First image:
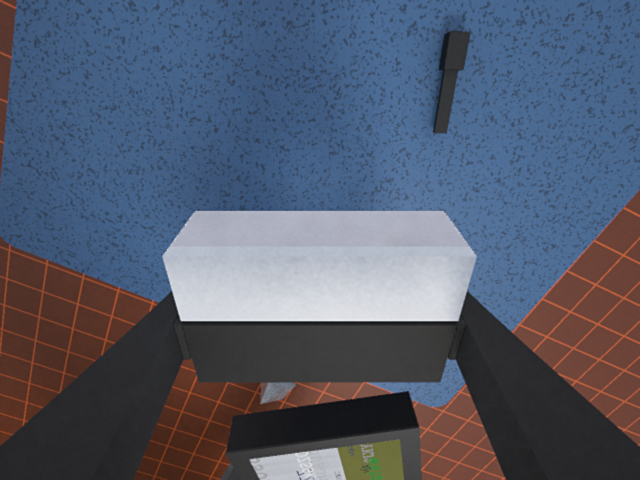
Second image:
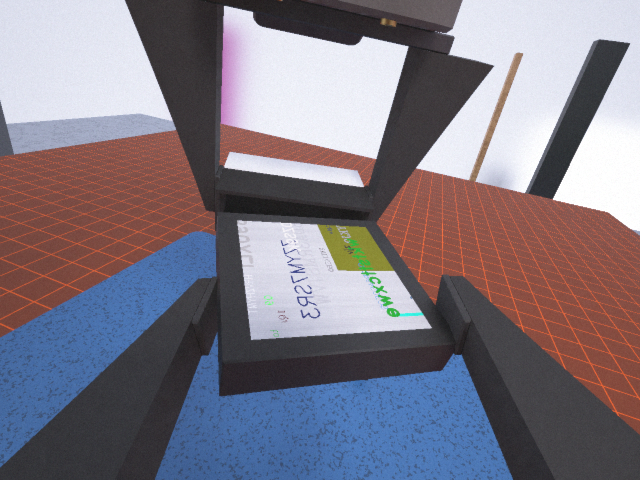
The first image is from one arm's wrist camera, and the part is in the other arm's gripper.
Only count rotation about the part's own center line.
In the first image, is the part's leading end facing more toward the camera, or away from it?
Toward

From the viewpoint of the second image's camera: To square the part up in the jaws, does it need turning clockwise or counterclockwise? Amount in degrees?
15° counterclockwise

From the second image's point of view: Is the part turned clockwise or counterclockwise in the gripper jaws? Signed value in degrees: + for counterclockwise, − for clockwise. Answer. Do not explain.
-15

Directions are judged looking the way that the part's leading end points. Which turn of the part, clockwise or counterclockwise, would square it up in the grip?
Counterclockwise

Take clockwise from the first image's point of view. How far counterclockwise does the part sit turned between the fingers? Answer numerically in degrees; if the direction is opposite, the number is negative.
15
